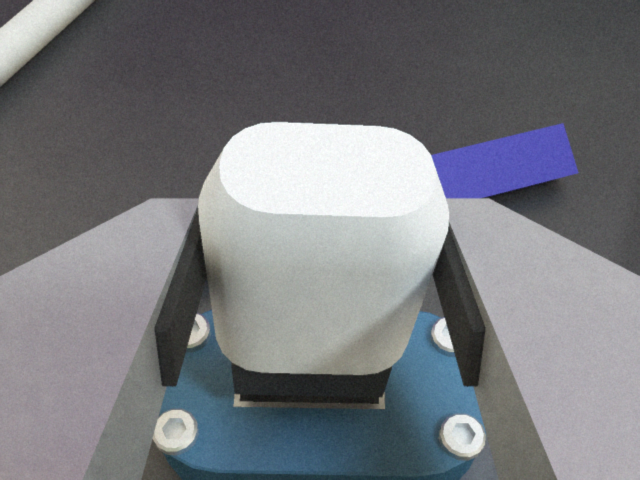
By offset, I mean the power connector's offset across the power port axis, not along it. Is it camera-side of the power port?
Yes.
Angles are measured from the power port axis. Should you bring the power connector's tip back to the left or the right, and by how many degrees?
The right, 3.2°
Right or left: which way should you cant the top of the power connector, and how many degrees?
Left, 3.2 degrees
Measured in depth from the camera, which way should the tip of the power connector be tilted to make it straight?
Toward the camera
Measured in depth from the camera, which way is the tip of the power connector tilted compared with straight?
Away from the camera
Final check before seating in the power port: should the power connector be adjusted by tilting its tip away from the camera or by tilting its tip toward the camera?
It should be adjusted by tilting its tip 1.6° toward the camera.
